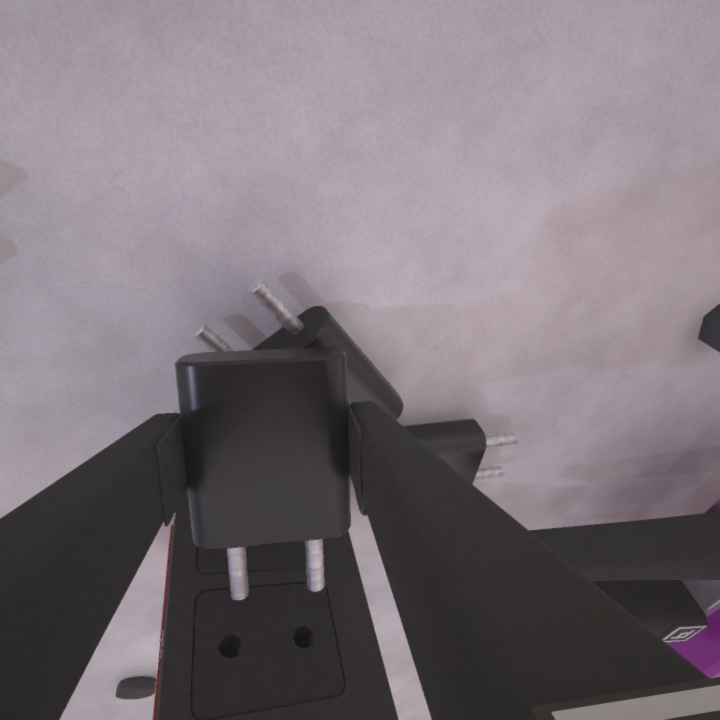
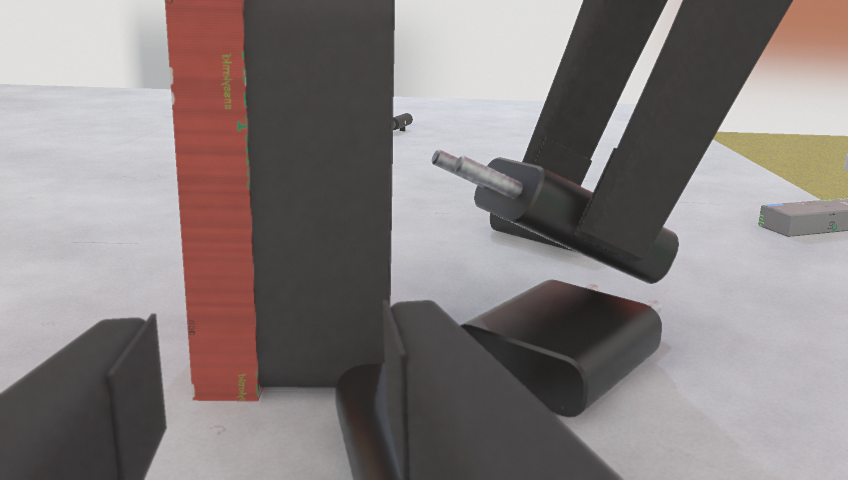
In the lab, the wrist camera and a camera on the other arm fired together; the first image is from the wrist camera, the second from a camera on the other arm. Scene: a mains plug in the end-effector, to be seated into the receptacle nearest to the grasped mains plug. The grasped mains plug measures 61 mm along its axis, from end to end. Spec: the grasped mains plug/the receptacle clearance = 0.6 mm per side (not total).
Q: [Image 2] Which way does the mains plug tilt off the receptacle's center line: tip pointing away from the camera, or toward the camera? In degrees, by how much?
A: Toward, 17°

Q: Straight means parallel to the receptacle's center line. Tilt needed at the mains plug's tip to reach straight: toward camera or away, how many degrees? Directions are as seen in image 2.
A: Away, 17°

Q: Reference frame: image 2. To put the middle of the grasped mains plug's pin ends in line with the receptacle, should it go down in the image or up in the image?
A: Up

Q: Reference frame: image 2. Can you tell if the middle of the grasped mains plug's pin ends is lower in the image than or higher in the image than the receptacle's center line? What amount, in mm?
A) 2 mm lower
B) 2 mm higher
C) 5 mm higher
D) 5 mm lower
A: D

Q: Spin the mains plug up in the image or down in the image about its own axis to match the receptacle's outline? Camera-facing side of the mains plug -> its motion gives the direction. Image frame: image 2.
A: Down

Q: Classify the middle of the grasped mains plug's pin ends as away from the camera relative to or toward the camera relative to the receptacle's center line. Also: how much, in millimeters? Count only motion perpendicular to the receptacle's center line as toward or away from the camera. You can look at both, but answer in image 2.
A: Away, 1 mm

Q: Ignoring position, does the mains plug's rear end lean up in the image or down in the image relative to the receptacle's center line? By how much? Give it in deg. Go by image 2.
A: Down, 23°

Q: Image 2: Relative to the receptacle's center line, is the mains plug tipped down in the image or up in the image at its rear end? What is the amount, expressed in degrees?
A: Down, 23°

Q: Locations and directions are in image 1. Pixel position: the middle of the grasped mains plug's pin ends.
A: x=278, y=591

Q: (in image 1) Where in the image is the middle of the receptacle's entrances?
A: x=268, y=640

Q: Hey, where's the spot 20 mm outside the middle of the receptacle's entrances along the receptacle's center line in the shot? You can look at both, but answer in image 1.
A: x=284, y=599

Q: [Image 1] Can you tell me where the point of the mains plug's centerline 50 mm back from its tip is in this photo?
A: x=266, y=401

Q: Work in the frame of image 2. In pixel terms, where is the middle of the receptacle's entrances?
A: x=391, y=136

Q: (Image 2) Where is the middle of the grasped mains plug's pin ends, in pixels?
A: x=445, y=159

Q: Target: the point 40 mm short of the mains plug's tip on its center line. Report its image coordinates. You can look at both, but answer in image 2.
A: x=574, y=219

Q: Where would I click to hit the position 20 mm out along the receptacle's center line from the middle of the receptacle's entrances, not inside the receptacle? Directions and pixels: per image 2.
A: x=472, y=138

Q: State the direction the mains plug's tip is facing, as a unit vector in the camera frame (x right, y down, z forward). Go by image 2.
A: [-0.87, -0.37, -0.33]

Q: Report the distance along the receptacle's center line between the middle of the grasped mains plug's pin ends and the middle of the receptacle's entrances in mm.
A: 14 mm

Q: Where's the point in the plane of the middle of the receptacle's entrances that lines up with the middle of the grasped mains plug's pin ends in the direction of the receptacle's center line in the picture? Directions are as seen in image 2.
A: x=391, y=158

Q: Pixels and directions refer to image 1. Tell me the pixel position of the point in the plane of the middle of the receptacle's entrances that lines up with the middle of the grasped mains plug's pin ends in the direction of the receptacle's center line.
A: x=268, y=618
